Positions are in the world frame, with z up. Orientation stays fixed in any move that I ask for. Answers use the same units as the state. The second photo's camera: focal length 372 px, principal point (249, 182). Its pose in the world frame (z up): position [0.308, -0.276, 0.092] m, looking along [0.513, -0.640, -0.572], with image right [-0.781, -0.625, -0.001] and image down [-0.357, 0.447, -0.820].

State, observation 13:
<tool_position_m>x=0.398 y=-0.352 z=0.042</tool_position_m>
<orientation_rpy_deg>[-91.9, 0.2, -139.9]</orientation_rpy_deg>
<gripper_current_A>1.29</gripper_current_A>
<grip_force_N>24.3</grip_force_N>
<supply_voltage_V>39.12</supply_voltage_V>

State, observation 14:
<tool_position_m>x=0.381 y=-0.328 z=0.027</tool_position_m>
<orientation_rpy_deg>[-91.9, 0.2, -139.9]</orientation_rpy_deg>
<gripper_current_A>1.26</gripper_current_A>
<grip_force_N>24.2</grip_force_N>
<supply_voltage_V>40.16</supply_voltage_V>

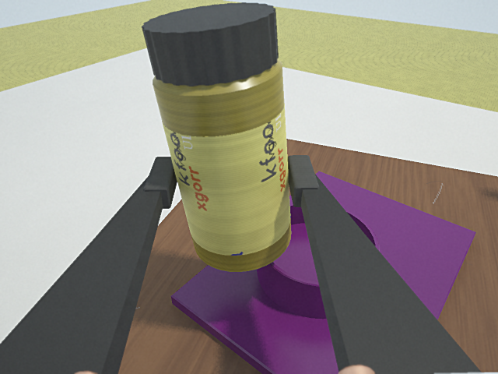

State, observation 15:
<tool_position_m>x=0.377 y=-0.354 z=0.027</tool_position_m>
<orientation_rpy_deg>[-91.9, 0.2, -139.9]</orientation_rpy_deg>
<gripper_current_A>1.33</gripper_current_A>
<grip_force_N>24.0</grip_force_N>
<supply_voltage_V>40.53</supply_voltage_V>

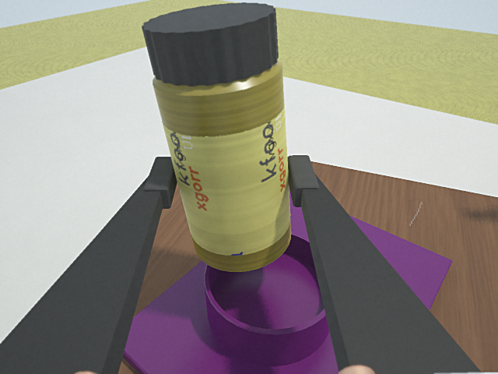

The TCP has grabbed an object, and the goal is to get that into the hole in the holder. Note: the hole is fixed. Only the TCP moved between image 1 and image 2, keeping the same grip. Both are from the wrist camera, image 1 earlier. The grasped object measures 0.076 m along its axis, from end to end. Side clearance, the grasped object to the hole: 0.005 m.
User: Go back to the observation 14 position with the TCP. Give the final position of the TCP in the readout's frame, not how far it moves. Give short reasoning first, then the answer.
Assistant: Now at x=0.377 y=-0.354 z=0.027
Move by x=0.004 y=0.026 z=0.000
x: 0.377 + 0.004 = 0.381
y: -0.354 + 0.026 = -0.328
z: 0.027 + 0.000 = 0.027
So: x=0.381 y=-0.328 z=0.027

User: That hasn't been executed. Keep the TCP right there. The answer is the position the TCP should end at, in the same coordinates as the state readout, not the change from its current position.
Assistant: x=0.377 y=-0.354 z=0.027

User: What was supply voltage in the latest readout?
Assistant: 40.53 V

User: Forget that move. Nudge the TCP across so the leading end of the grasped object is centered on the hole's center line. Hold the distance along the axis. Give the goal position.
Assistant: x=0.364 y=-0.354 z=0.027
